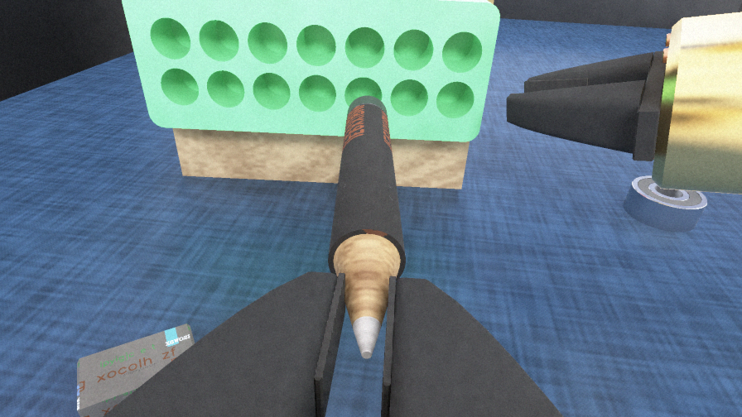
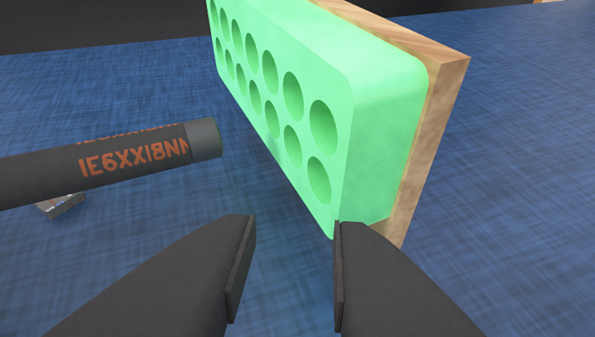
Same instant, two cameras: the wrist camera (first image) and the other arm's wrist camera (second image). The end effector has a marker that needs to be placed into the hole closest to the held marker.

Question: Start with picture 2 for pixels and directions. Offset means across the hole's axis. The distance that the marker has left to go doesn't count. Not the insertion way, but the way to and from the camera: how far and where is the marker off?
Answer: 2.5 mm too close to the camera
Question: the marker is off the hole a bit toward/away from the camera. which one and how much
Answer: toward, 2.5 mm
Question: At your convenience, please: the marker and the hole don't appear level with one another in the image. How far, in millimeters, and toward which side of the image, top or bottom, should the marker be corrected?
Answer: Toward the top, 1.6 mm
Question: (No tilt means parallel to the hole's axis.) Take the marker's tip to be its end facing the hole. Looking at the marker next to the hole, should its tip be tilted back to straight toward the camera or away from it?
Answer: Its tip should be tilted back toward the camera.
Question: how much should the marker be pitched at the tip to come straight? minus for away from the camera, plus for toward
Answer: +2.9°
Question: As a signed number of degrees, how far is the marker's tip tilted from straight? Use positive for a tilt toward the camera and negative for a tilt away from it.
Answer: -2.9°
